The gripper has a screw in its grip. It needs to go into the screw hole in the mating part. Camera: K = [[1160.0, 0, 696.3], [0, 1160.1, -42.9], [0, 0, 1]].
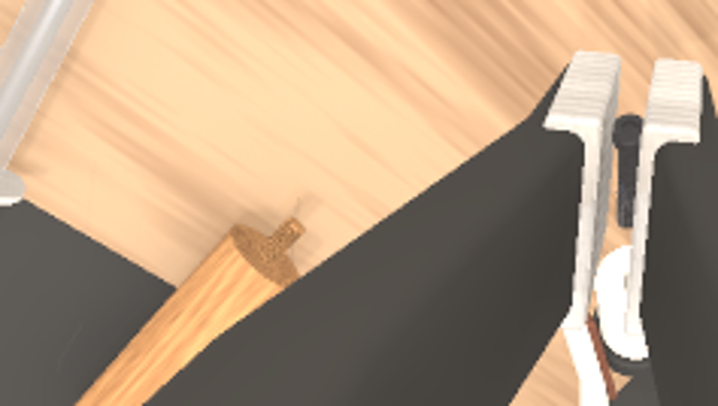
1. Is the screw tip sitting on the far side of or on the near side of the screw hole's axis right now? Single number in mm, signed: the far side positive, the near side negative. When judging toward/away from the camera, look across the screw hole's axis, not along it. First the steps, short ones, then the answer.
Tip at [626, 220], screw hole at [634, 281]
Gap along the axis ≈ 29.0 mm
Pushed straight in, it lands at [631, 298]
Its miss has a component of 16.6 px to the near side
Scale that way ≈ 5.71 px/mm
Offset = 16.6 / 5.71 = 2.9 mm
So: -2.9

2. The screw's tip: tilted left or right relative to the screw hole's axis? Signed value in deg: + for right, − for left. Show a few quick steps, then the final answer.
Tip at [626, 220]
20 mm back along its center line: [629, 154]
If it were straight, that would be at [622, 153]
The difference has a component of 6.3 px right
At about 7.48 px/mm, that's 6.3 / 7.48 = 0.8 mm
Its rear end leans asin(0.8 / 20) = 2° that way, so its tip points left
So: -2

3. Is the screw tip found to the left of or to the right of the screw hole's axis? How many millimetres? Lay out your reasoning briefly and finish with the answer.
Tip at [626, 220], screw hole at [634, 281]
Gap along the axis ≈ 29.0 mm
Pushed straight in, it lands at [631, 298]
Its miss has a component of 4.7 px left
Scale that way ≈ 5.98 px/mm
Offset = 4.7 / 5.98 = 0.8 mm
So: 0.8 mm left
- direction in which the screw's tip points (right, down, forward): [-0.06, 0.62, 0.78]
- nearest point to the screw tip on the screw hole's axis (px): [630, 202]
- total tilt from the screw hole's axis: 2°
